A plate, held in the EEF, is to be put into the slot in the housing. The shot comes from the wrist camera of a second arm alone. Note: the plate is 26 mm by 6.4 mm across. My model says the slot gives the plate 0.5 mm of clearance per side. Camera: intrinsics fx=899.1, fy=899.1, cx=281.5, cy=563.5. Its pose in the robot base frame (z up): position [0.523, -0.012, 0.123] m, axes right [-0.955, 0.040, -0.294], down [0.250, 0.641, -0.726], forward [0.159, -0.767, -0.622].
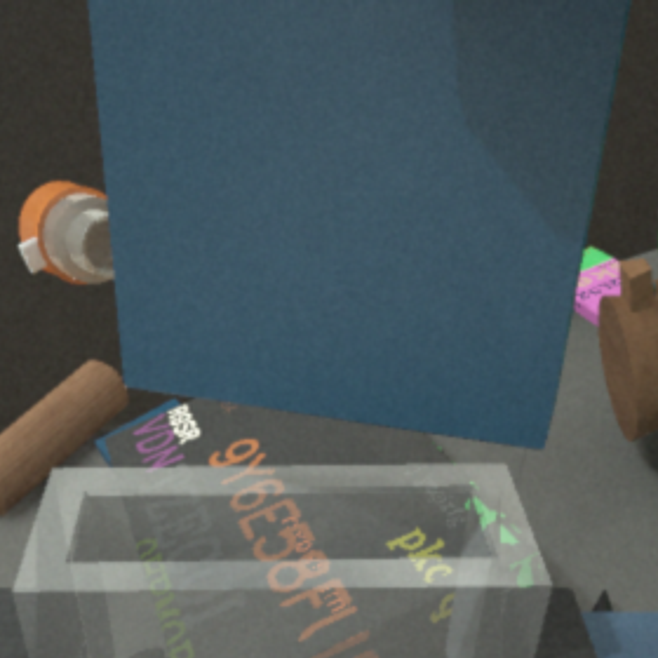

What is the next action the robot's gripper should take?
Tilt the plate's back end 6° to the near side, pivoting on its tip. Roll it 21° counterclockwise, as seen from its back end. Shift the plate 3 mm left and 1 mm to the near side. Then push it straight in.

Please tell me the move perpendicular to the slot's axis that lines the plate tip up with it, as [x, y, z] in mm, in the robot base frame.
[3.3, 1.0, 1.0]

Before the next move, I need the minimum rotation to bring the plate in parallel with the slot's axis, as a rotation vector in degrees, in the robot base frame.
[-6, 1, -2]

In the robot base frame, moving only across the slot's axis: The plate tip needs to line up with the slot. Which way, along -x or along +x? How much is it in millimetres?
3 mm +x

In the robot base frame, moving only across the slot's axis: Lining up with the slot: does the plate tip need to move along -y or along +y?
+y

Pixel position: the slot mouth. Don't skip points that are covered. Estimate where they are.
(281, 521)

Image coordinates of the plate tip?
(335, 398)

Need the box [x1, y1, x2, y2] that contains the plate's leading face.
[124, 354, 555, 452]

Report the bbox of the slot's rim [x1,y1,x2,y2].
[71, 488, 492, 559]

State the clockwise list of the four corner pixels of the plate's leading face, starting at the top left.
(124, 388), (168, 354), (555, 408), (543, 452)

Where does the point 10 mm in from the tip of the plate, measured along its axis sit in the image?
(342, 231)

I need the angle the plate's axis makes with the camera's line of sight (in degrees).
67

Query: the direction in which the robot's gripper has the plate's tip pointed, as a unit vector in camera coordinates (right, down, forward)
[-0.01, 0.84, 0.55]

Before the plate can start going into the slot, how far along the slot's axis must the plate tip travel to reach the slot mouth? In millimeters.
9 mm

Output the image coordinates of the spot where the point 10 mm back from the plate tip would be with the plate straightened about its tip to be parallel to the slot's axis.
(342, 236)

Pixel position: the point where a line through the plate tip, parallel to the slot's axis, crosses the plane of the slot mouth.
(330, 511)

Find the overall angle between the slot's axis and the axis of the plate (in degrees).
6
